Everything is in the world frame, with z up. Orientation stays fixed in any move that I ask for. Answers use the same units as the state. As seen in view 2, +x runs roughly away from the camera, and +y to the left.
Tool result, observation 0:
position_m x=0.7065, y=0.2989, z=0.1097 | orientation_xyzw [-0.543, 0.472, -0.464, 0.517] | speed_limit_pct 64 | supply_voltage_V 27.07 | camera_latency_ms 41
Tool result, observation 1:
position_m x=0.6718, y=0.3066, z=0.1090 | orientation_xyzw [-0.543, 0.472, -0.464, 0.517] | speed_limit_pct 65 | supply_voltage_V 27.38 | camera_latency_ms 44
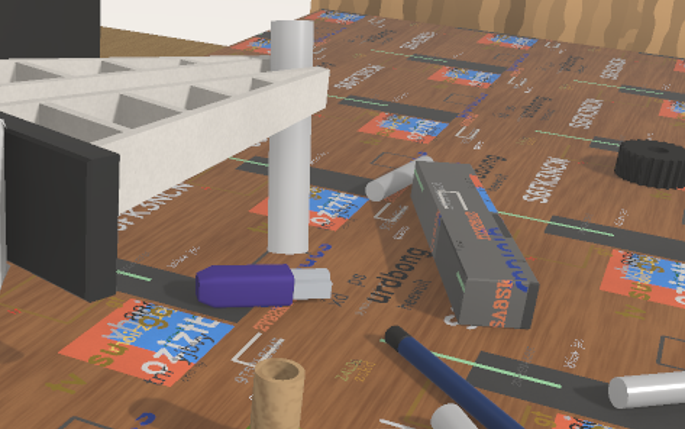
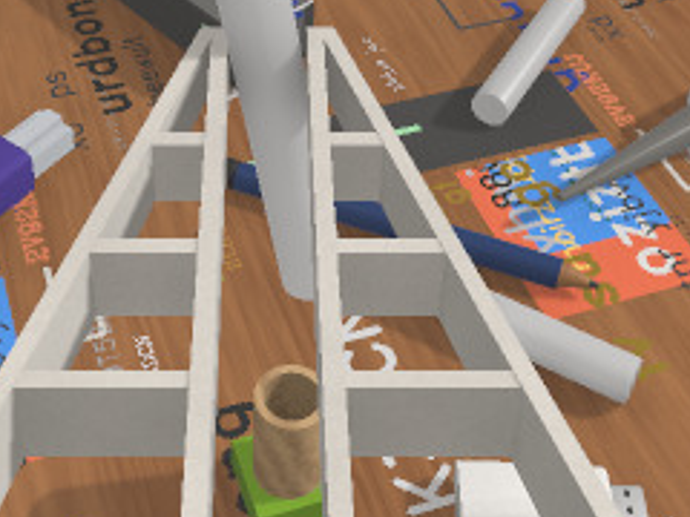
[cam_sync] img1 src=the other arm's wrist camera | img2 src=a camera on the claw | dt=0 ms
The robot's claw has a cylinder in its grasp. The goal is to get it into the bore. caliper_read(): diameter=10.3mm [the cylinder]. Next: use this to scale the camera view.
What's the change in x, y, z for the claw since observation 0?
x=-0.0347, y=0.0077, z=-0.0007
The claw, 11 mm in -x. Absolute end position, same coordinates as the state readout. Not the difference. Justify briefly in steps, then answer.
Now at x=0.6718, y=0.3066, z=0.1090
Move by x=-0.0110, y=0.0000, z=0.0000
x: 0.6718 - 0.0110 = 0.6608
y: 0.3066 + 0.0000 = 0.3066
z: 0.1090 + 0.0000 = 0.1090
=> x=0.6608, y=0.3066, z=0.1090
